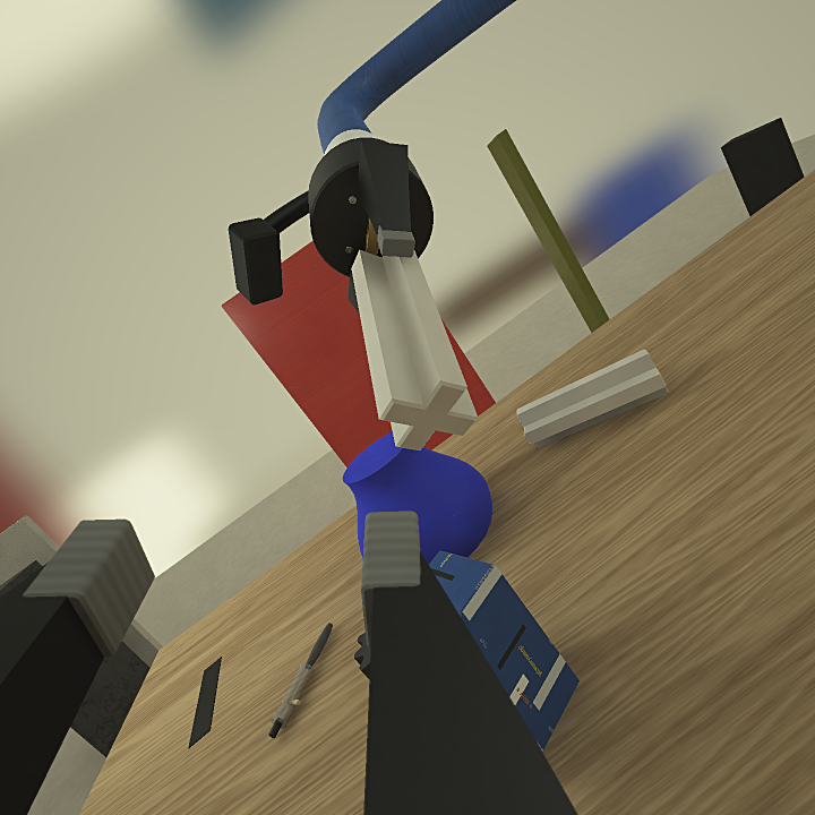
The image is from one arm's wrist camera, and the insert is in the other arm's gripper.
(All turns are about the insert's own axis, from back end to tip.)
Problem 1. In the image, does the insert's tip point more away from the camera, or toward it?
toward

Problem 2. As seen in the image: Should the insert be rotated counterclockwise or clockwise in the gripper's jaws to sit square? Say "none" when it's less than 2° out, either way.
counterclockwise

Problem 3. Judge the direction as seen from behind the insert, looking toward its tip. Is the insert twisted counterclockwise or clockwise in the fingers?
counterclockwise

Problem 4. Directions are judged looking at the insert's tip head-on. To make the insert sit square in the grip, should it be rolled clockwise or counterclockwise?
counterclockwise
